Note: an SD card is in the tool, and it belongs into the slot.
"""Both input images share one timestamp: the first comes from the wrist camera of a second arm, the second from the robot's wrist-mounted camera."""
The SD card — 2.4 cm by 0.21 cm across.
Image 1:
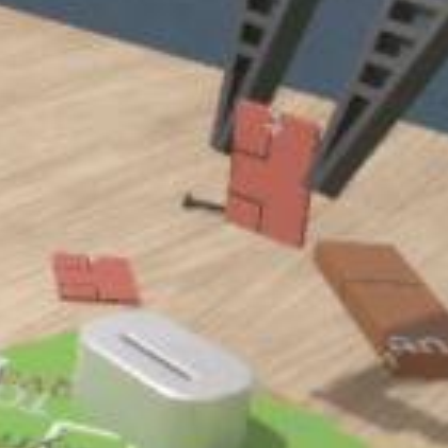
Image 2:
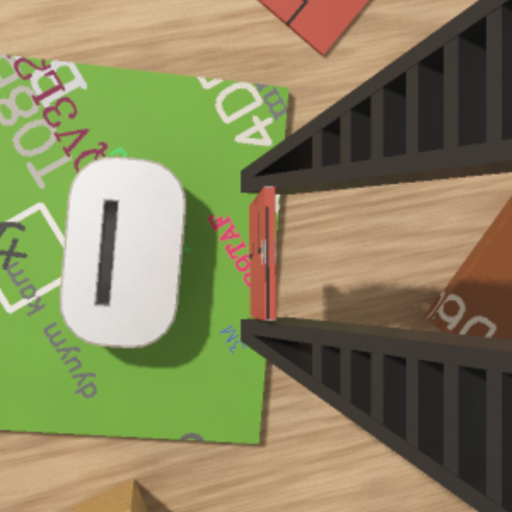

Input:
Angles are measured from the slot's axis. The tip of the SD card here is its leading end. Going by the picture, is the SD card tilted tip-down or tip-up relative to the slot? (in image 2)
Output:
tip-down
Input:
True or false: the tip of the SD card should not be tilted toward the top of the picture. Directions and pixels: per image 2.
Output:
False
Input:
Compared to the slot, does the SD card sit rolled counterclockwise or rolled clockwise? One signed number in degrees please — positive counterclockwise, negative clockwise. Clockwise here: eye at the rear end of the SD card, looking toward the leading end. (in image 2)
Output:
5
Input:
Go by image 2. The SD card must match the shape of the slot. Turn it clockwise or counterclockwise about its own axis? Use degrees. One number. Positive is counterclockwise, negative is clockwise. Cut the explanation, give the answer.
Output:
-5
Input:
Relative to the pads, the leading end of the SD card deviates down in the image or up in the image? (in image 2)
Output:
Down
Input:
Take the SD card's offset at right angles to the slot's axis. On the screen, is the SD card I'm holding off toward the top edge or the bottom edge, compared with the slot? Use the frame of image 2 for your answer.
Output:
bottom
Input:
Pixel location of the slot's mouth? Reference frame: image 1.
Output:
(155, 355)
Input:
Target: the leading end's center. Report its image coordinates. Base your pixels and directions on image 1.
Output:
(262, 234)
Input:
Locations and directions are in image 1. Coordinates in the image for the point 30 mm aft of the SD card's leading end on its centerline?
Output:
(278, 119)
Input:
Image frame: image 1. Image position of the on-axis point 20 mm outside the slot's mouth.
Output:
(167, 281)
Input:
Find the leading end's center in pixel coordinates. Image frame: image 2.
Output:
(254, 260)
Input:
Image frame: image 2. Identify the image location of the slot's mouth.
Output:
(106, 252)
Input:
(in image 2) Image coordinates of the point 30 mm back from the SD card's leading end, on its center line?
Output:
(269, 254)
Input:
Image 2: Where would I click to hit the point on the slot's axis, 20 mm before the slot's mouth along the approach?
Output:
(101, 252)
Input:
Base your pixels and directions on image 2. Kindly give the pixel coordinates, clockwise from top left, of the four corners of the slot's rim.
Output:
(104, 200), (118, 201), (109, 305), (95, 304)
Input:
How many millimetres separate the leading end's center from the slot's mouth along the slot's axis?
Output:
25.8 mm
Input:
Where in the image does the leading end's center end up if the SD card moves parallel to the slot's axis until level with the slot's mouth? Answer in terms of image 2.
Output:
(243, 259)
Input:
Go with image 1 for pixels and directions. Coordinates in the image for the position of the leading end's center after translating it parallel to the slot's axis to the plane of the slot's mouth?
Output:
(245, 326)
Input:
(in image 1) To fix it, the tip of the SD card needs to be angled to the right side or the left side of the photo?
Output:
It needs to be angled to the left side.
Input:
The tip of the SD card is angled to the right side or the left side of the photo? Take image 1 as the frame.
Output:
It is angled to the right side.
